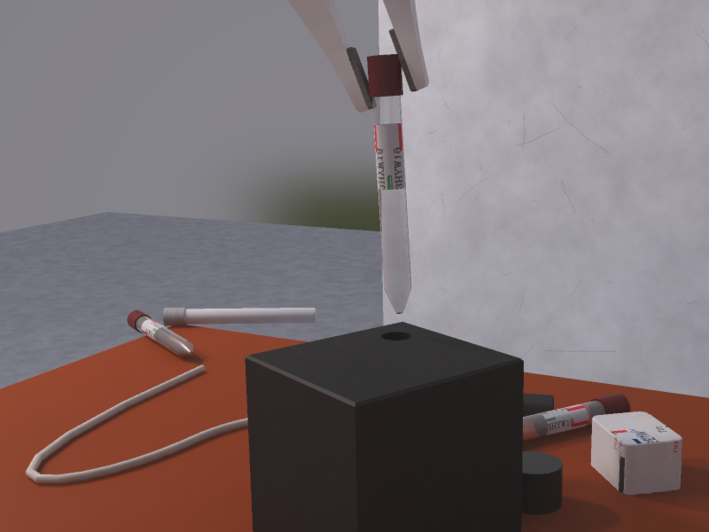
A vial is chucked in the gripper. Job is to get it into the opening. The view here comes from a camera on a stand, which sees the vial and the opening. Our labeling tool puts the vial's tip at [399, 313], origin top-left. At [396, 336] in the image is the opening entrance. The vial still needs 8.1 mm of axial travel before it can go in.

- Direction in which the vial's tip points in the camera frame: [0.07, 0.99, 0.16]
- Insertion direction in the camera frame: [0.02, 0.98, 0.20]
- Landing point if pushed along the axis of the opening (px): [399, 333]
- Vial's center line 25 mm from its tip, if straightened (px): [398, 249]
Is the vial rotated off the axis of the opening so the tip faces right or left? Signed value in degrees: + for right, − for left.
3
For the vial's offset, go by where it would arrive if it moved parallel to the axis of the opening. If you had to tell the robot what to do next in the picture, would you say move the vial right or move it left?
I'd say move it left.
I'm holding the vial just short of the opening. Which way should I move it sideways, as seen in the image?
Left.
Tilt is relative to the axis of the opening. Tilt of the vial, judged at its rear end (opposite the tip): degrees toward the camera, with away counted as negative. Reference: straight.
-2°
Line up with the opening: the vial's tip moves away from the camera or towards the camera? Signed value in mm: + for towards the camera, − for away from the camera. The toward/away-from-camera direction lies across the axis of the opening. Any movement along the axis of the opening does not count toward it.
4
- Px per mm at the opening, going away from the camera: 0.7
